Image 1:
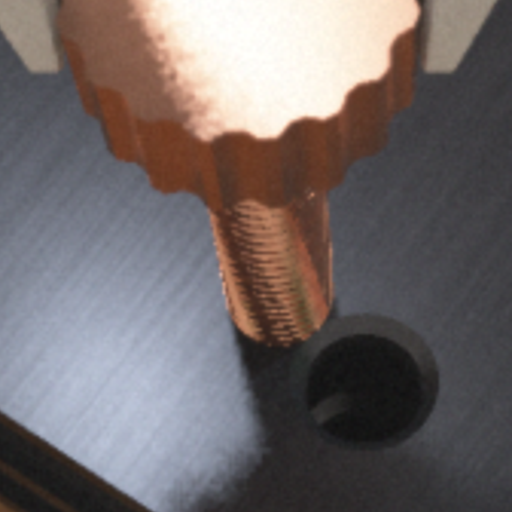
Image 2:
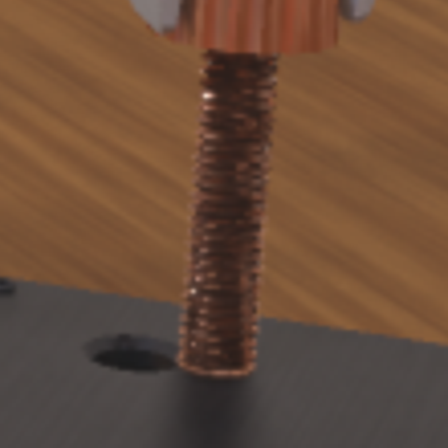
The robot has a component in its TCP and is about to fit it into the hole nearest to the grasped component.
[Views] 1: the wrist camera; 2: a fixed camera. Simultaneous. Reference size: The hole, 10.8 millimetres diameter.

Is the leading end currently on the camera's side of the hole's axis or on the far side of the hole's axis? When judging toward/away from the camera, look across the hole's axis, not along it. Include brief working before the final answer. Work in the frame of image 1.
Image 1: leading end at (280, 297), hole at (364, 381)
Image 2: leading end at (215, 368), hole at (135, 353)
Let g be the gap along the axis, d the offset away from image 1's camera, and s the offset to the right in image 1
s ≈ -7.6 mm
In image 1 it looks 7.3 mm out along the axis: 0.42 g + 0.9 d + 0.05 s = 7.3
In image 2 it looks -1.0 mm out along the axis: 0.94 g - 0.31 d - 0.13 s = -1.0
Solving: g = 0.6 mm, d = 8.3 mm
So: far side
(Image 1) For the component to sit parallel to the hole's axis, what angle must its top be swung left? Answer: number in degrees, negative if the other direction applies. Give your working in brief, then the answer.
Leading end at (280, 297)
30 mm back along its center line: (259, 137)
If it were straight, that would be at (270, 107)
The difference has a component of 10.8 px left
At about 13.22 px/mm, that's 10.8 / 13.22 = 0.8 mm
Its top leans asin(0.8 / 30) = 2° that way, so its leading end points right
So: -2
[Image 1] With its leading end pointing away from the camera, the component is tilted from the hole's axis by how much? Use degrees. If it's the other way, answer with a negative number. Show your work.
Leading end at (280, 297)
30 mm back along its center line: (259, 137)
If it were straight, that would be at (270, 107)
The difference has a component of 28.9 px towards the camera
At about 11.76 px/mm, that's 28.9 / 11.76 = 2.5 mm
Its top leans asin(2.5 / 30) = 5° that way, so its leading end points away from the camera
So: 5
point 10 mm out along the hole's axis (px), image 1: (366, 331)
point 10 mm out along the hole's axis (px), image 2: (141, 278)
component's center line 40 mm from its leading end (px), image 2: (240, 56)
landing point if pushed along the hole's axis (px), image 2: (215, 372)
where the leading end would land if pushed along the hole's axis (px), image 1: (280, 300)
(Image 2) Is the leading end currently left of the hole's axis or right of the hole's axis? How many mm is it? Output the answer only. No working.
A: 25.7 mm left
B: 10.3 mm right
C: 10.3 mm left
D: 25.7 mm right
B
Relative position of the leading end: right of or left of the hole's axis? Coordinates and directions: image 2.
right
